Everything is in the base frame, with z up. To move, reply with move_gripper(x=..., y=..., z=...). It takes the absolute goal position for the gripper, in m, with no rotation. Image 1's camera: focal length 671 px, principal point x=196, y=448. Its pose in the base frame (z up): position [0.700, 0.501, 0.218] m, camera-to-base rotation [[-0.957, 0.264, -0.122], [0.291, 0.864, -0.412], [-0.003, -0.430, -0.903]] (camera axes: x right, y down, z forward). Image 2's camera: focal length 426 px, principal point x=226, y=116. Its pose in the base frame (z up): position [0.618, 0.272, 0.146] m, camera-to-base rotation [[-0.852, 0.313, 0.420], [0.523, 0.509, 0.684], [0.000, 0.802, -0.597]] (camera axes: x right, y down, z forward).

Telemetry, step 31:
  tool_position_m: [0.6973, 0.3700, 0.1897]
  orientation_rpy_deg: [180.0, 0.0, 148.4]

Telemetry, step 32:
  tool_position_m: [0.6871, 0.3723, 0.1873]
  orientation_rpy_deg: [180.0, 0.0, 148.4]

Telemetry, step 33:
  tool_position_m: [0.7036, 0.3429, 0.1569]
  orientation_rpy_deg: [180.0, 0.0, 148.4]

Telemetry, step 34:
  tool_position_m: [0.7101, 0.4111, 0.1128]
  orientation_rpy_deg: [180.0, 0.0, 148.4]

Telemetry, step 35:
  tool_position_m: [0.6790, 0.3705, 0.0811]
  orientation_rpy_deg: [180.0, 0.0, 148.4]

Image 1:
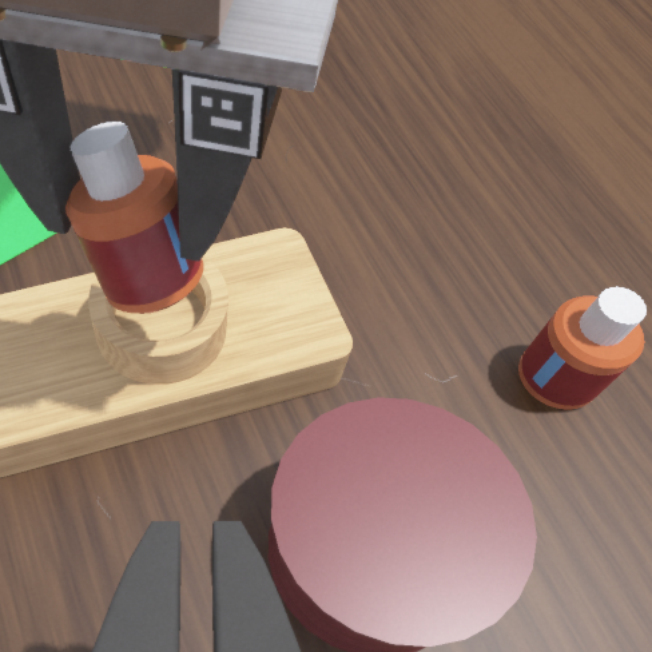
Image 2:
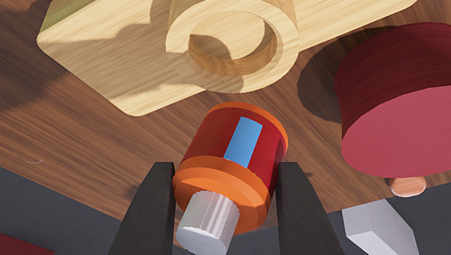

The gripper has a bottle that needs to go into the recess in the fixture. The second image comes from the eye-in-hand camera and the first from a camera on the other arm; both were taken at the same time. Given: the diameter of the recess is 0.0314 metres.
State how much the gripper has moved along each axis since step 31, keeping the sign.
[-0.0183, 0.0005, -0.1086]
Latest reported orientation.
[180.0, 0.0, 148.4]
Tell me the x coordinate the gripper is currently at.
0.6790
